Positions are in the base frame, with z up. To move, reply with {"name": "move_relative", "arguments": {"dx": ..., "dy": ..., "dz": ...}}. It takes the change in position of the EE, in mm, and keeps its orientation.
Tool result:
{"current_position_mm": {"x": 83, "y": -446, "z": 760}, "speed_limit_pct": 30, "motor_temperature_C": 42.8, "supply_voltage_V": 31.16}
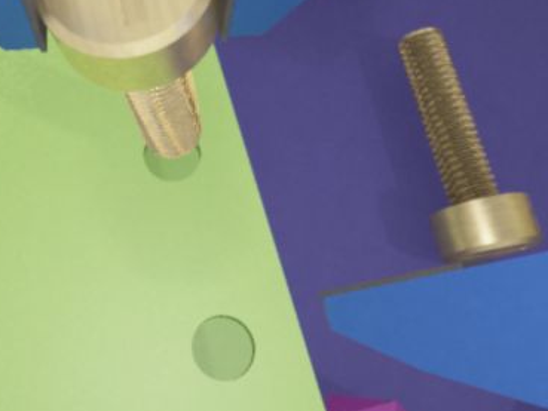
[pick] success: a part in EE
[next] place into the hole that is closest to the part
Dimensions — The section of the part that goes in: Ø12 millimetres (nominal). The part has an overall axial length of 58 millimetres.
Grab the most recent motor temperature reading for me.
42.8 C
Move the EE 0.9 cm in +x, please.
{"name": "move_relative", "arguments": {"dx": 9, "dy": 0, "dz": 0}}
